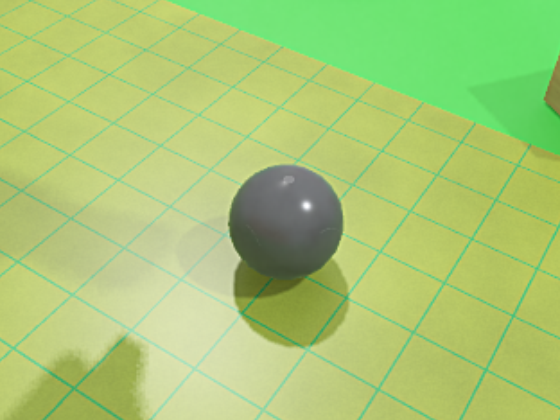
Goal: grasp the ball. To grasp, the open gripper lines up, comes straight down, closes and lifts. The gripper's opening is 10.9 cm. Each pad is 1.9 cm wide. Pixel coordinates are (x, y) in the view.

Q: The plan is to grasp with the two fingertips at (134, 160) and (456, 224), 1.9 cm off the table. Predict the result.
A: It's held firmly, and lifts cleanly.
